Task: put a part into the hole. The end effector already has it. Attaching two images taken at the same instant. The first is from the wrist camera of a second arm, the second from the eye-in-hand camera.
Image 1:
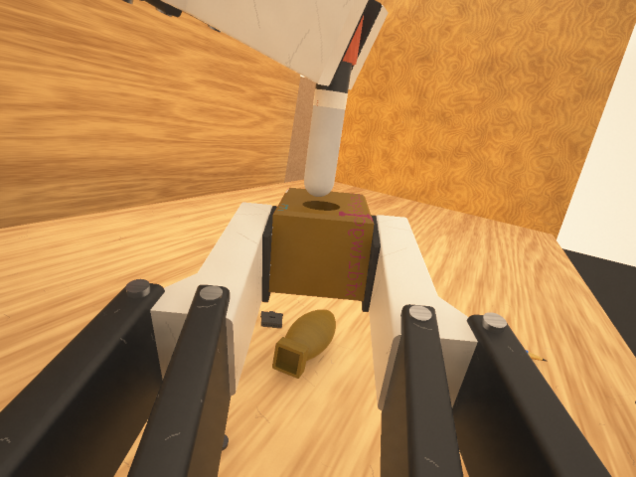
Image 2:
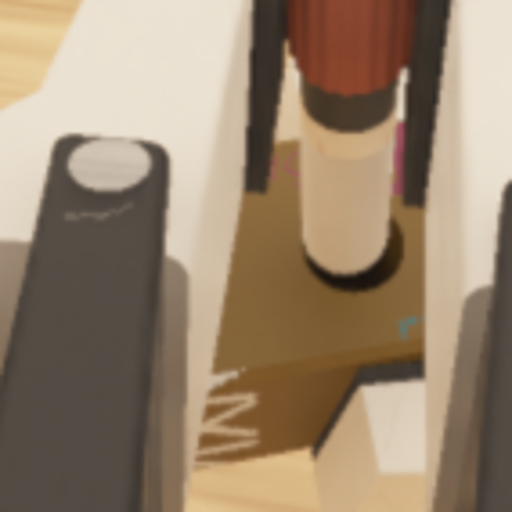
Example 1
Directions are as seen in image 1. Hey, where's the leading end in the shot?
(317, 196)
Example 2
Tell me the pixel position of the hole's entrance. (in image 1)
(321, 205)
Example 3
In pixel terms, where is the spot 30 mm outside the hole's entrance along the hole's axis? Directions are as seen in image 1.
(330, 101)
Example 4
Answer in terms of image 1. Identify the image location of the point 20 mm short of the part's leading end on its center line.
(326, 129)
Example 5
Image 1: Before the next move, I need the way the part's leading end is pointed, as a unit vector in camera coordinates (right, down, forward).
[-0.13, 0.94, 0.31]
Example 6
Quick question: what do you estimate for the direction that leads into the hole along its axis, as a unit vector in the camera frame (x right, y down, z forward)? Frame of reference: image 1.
[-0.09, 0.94, 0.32]
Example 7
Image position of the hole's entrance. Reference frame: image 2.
(353, 244)
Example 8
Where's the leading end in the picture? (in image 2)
(344, 250)
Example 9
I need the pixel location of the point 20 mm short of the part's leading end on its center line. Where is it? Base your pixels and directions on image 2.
(347, 151)
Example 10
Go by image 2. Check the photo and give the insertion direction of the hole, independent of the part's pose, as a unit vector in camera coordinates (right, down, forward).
[-0.03, 0.61, 0.79]
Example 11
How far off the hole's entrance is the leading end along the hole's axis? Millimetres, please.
2 mm
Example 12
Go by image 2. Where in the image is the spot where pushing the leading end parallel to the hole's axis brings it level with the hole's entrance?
(343, 259)
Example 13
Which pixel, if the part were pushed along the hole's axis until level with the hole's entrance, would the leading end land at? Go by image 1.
(316, 203)
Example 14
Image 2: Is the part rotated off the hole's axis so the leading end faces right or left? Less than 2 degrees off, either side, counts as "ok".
ok
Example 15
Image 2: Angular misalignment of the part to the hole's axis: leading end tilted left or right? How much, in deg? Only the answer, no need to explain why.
1 degree right
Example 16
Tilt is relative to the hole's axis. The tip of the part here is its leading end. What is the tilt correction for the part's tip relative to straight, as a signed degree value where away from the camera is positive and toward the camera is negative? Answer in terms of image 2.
+3°
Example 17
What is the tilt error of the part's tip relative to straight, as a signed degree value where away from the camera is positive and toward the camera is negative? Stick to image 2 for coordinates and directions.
-3°
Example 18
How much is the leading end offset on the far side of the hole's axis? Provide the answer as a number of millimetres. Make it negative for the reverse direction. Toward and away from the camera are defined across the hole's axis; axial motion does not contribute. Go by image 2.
-2
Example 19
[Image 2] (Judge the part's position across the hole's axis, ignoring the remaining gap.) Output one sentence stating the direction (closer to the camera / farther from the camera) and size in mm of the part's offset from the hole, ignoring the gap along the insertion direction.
The part is 2 mm closer to the camera.
